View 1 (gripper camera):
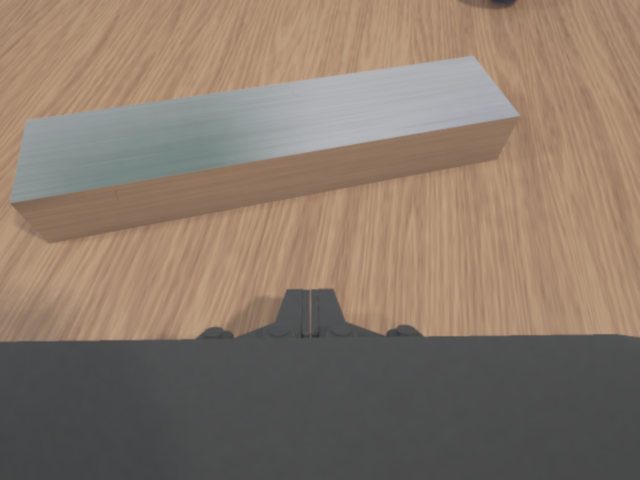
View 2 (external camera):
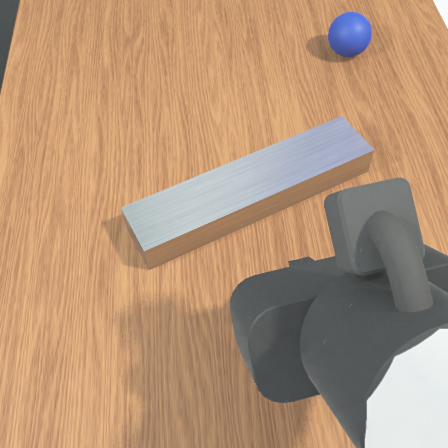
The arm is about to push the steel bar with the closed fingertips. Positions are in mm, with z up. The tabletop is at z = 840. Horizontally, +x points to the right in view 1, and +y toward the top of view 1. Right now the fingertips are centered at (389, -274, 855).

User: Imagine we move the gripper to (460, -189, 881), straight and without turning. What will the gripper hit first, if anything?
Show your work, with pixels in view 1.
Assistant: Path of the gripper's tip: (310, 302) to (502, 68)
Height above the table: 15 mm to 41 mm
Nothing is in the way.
Answer: Nothing

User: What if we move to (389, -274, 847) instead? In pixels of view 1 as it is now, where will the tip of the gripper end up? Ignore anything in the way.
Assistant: (310, 312)
